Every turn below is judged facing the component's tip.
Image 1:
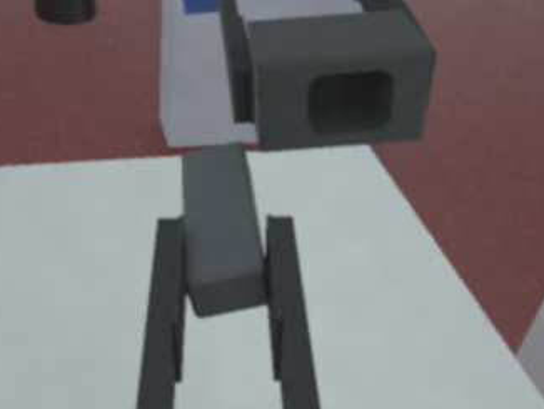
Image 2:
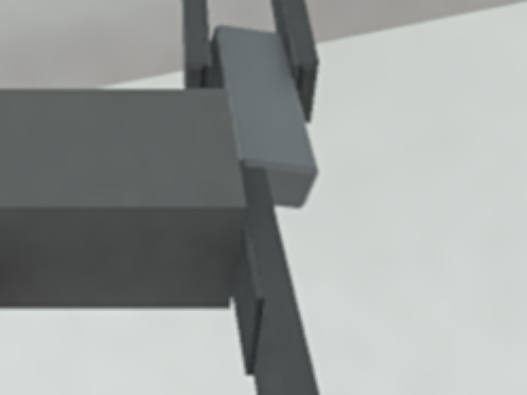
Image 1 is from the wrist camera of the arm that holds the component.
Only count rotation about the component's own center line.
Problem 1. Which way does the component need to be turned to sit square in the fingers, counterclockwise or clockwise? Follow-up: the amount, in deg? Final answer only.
counterclockwise, 12°
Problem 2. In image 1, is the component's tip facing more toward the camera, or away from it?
away
